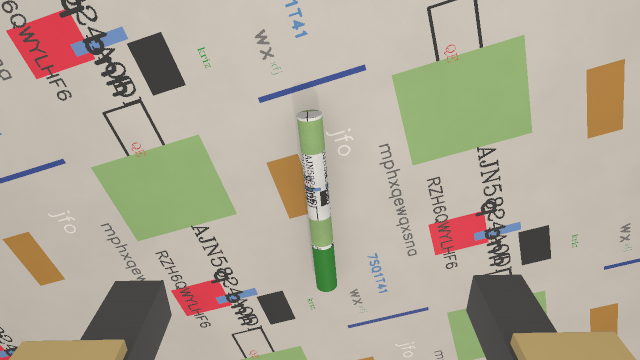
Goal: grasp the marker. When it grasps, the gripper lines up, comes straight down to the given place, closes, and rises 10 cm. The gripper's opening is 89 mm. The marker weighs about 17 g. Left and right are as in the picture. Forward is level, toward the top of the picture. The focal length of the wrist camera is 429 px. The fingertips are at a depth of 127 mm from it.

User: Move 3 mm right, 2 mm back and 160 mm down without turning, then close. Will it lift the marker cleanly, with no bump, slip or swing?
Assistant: Yes.

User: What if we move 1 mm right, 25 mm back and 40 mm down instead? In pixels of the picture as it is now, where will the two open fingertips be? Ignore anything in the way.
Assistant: (211, 273) and (430, 269)

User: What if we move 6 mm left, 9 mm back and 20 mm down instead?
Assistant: (172, 275) and (428, 271)

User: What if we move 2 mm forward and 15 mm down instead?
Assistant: (181, 257) and (455, 253)

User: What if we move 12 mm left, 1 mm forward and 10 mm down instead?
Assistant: (139, 271) and (421, 267)
